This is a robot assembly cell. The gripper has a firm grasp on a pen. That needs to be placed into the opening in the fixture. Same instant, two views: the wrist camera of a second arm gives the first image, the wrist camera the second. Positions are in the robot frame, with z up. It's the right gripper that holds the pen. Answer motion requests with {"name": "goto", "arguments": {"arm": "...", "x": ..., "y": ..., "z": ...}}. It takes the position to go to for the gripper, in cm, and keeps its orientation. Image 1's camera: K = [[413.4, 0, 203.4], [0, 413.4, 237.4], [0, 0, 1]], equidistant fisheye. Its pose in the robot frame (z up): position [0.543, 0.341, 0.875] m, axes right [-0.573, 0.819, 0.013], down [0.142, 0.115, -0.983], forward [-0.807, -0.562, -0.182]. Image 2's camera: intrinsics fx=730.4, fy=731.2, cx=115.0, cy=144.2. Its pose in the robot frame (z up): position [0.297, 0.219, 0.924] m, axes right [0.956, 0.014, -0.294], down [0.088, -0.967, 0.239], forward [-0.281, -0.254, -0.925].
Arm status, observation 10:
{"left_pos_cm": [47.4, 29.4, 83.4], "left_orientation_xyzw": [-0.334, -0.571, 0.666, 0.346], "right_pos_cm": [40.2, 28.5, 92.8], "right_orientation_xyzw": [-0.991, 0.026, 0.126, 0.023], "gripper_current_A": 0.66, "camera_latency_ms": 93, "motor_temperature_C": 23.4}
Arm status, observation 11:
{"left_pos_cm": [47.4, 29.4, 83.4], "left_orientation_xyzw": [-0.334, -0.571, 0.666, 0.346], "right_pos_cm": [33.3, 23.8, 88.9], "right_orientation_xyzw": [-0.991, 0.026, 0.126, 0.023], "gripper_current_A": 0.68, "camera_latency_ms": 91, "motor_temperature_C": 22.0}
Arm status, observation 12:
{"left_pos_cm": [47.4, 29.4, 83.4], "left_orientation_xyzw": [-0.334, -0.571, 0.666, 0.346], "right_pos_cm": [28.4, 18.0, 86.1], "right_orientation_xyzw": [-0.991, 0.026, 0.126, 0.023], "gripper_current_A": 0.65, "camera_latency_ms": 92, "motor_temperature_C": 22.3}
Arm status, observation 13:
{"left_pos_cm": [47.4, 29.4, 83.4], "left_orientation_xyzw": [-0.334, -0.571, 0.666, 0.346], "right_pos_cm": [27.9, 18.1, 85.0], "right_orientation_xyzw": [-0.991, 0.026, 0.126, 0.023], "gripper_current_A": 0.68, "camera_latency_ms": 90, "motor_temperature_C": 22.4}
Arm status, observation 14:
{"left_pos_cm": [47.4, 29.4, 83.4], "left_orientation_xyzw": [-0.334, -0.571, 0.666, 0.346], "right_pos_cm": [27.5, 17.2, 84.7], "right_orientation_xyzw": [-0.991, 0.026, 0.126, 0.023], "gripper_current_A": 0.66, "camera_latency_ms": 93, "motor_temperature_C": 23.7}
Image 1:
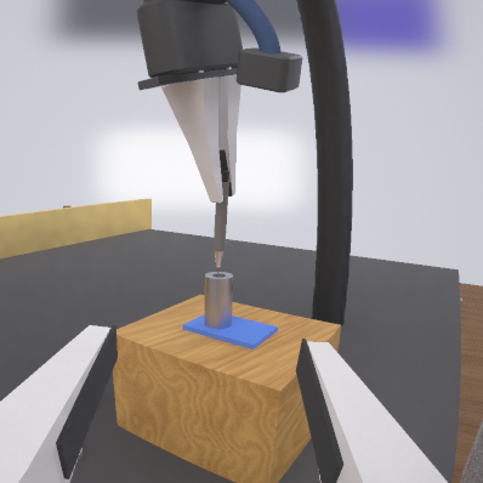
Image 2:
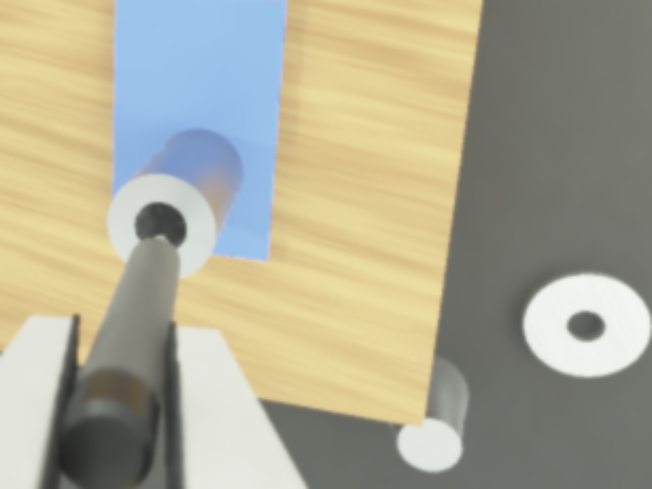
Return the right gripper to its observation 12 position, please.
{"name": "goto", "arguments": {"arm": "right", "x": 28.4, "y": 18.0, "z": 86.1}}

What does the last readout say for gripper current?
0.66 A
